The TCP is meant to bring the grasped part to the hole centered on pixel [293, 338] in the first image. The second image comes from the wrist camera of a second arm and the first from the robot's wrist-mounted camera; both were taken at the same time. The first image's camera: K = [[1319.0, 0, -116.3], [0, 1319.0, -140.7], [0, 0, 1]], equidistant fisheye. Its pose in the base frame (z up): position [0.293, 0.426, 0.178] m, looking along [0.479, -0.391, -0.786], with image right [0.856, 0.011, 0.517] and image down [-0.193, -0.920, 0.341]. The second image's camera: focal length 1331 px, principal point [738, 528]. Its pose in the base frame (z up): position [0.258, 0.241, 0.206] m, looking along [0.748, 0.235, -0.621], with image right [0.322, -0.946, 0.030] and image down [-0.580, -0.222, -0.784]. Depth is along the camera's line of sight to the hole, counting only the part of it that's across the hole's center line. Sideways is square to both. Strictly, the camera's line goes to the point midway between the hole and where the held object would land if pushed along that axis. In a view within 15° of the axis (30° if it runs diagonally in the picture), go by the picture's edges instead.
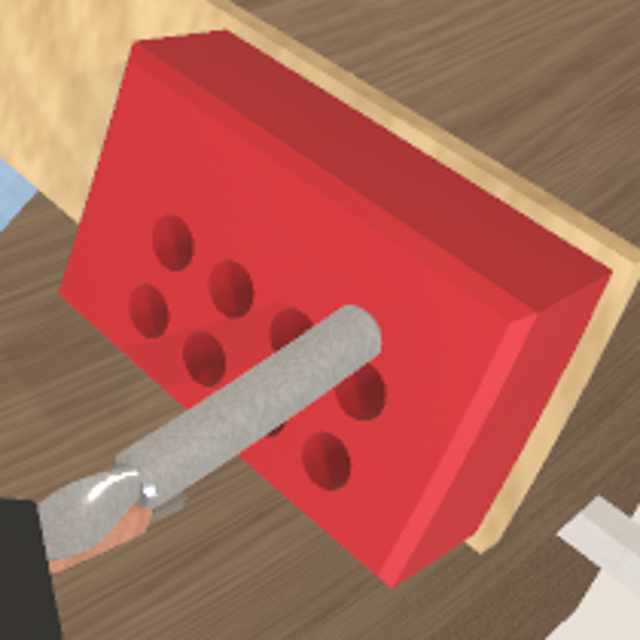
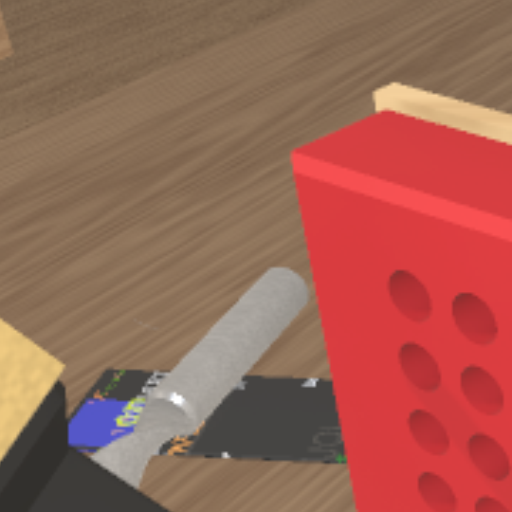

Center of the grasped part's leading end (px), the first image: [363, 328]
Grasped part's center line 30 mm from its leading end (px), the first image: [121, 490]
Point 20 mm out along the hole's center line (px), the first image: [166, 385]
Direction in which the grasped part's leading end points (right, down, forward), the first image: [0.86, -0.32, 0.40]
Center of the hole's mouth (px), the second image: [419, 367]
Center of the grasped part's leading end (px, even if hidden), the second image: [287, 286]
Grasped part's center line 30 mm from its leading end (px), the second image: [163, 422]
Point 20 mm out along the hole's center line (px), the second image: [306, 440]
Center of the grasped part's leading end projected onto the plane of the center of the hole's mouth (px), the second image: [336, 260]
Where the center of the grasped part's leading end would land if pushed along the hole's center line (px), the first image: [411, 307]

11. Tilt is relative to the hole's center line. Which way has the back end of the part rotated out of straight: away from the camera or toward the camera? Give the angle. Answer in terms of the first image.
Away from the camera, 17°

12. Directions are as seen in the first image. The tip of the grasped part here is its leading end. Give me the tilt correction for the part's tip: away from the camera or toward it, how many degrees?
Away from the camera, 17°

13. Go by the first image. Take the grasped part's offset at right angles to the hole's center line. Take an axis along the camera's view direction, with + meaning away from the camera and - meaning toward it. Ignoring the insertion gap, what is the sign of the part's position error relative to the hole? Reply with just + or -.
-

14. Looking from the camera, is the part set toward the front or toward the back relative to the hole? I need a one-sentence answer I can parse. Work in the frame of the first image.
It is set toward the front.

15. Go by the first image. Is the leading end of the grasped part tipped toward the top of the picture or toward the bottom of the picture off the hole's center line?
Up

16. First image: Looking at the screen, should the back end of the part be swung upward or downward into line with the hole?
upward
